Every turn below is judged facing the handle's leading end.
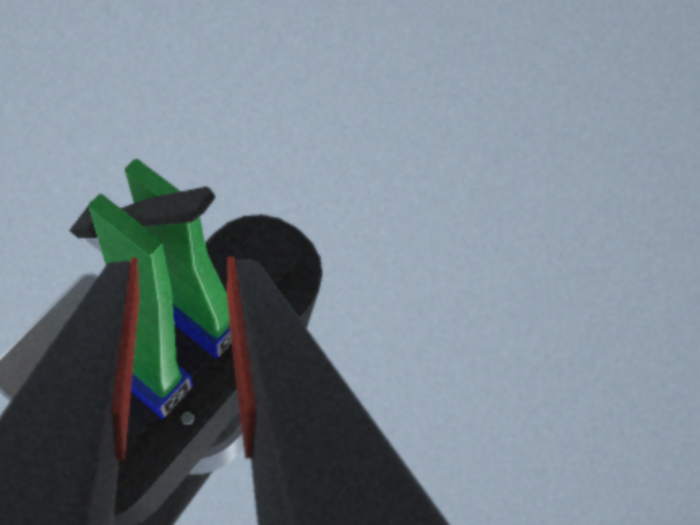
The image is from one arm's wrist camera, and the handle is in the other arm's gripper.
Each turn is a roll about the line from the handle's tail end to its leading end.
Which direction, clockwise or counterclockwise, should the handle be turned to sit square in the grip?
clockwise
